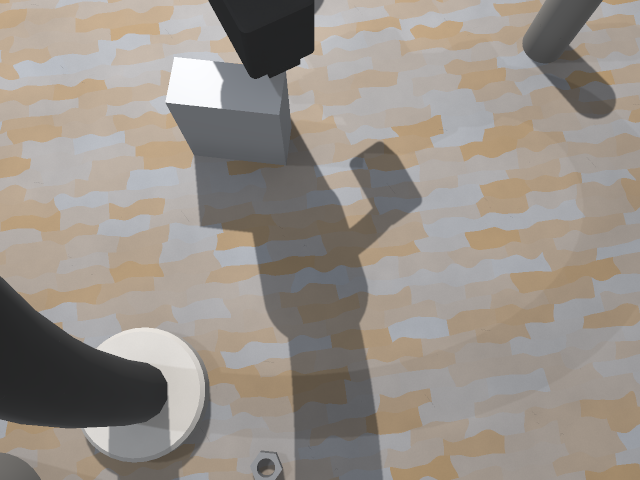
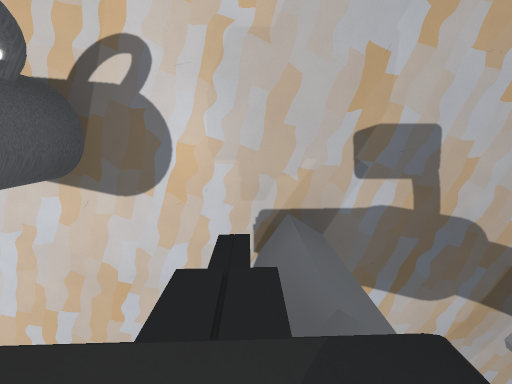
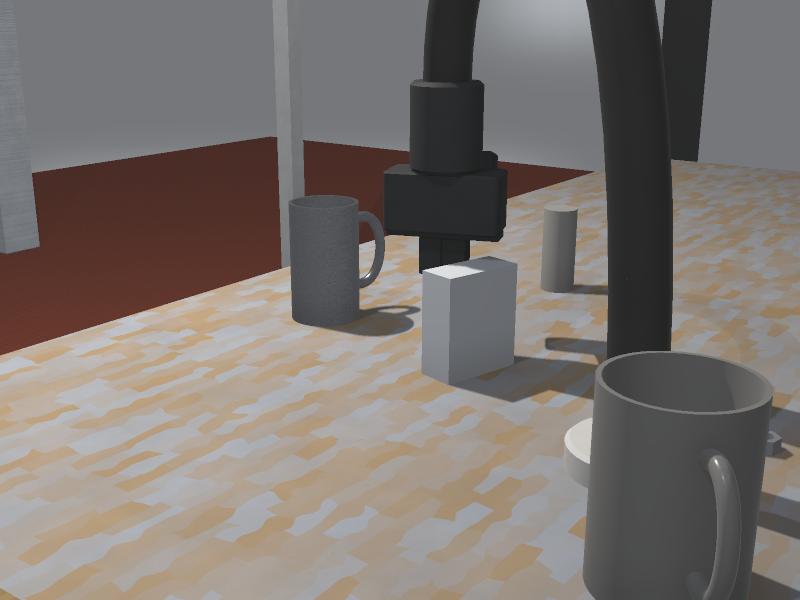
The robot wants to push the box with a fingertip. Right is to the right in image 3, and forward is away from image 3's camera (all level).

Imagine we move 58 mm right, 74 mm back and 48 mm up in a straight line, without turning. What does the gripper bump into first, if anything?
The box
